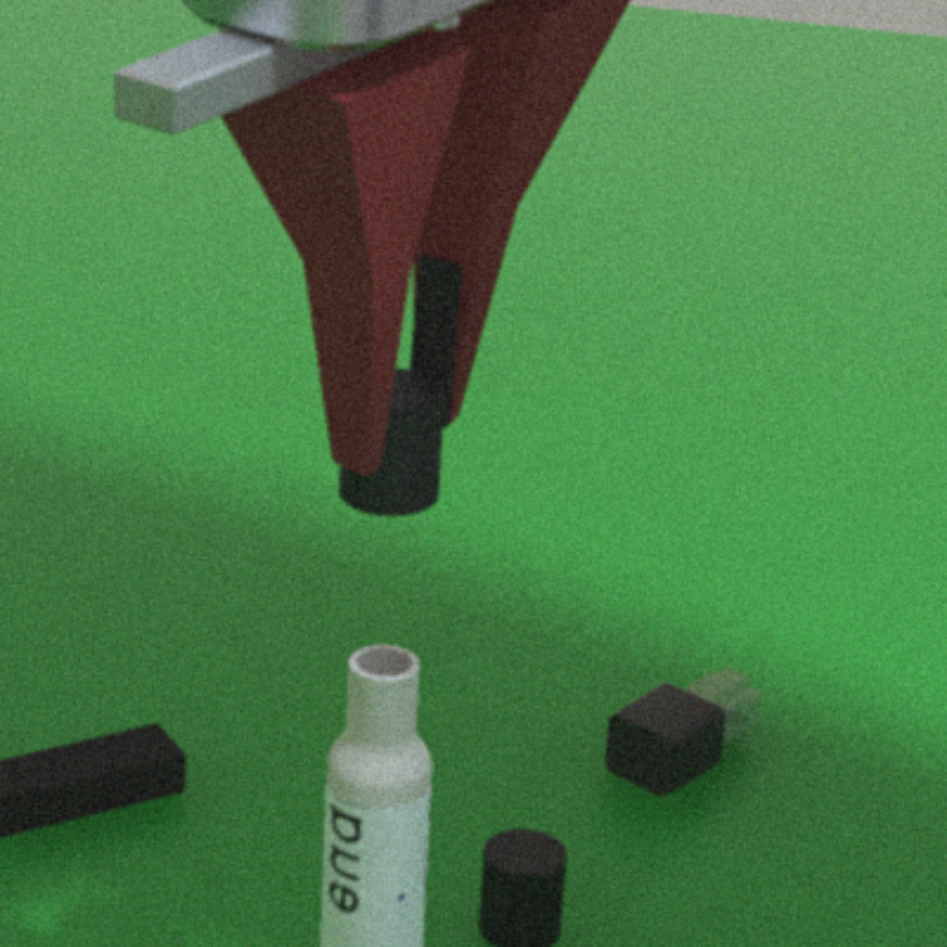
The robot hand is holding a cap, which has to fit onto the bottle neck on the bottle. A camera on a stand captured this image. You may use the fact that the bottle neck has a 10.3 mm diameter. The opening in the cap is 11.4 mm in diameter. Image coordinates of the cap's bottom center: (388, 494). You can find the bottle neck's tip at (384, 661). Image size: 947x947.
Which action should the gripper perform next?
It's lined up and straight, so guide it straight on.
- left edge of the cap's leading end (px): (338, 492)
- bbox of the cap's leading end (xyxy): [338, 472, 439, 517]
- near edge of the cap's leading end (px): (387, 517)
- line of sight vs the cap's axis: 64°
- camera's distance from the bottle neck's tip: 38.5 cm
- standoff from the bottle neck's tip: 27.1 mm
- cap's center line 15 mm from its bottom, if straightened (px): (393, 398)
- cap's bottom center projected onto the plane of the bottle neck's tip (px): (381, 660)
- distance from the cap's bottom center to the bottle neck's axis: 0.5 mm
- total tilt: 0°
